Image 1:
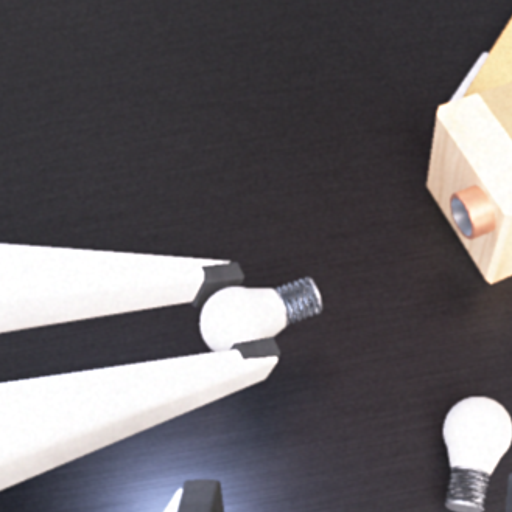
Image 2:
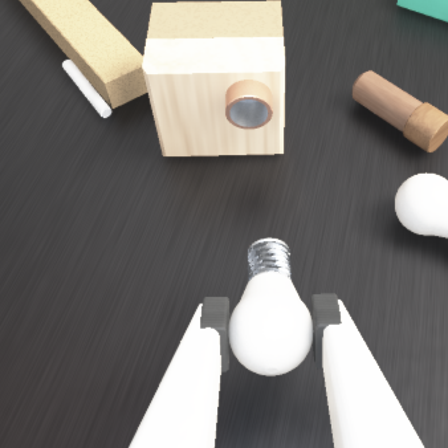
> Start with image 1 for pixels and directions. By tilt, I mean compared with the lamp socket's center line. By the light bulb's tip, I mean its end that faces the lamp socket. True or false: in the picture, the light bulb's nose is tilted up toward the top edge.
False
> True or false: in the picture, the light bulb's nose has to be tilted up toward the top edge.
True
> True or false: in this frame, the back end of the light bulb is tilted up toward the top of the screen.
True
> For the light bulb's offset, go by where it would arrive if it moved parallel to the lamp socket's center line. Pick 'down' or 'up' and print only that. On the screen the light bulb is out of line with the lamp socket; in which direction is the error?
down
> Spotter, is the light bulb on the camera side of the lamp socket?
Yes
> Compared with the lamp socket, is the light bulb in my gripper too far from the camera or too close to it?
It's too close to the camera.
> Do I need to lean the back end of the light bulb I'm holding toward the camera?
No.
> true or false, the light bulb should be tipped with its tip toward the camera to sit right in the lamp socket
true
